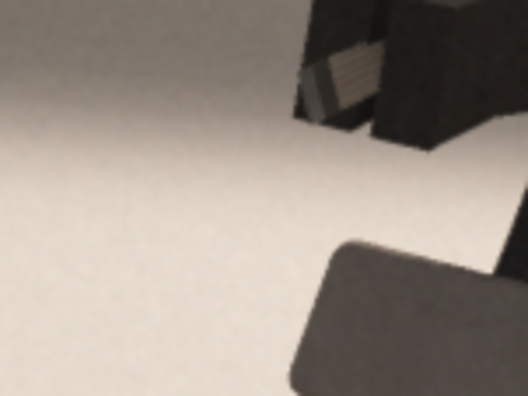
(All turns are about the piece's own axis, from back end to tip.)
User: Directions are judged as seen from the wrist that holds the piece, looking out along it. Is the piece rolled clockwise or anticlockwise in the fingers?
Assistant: Clockwise

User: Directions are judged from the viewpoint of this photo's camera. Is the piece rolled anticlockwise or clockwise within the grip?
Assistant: Anticlockwise
